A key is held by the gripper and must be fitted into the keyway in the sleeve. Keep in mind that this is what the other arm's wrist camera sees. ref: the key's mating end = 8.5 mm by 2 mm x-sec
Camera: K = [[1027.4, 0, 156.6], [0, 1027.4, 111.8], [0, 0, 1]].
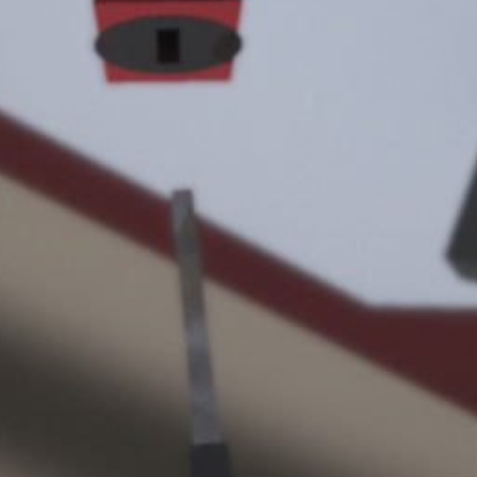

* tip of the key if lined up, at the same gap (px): (170, 187)
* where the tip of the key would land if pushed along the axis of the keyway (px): (179, 57)
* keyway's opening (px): (168, 46)
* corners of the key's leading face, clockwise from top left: (170, 190), (192, 188), (193, 200), (172, 202)
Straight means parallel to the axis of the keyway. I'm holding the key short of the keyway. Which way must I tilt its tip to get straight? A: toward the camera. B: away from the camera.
A
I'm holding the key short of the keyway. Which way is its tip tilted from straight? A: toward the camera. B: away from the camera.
B
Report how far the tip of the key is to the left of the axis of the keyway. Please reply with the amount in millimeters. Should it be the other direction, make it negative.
-1.1
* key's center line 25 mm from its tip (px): (209, 469)
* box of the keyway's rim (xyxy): [155, 27, 180, 63]
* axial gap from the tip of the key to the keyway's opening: 14.1 mm
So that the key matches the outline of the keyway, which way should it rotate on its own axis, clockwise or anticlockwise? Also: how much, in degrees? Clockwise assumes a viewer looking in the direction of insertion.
clockwise, 2°
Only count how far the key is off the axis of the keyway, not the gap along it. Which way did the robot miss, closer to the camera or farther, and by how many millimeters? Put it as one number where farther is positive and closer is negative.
+2.7 mm
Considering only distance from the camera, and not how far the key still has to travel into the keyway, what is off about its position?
It is too far from the camera
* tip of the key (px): (182, 195)
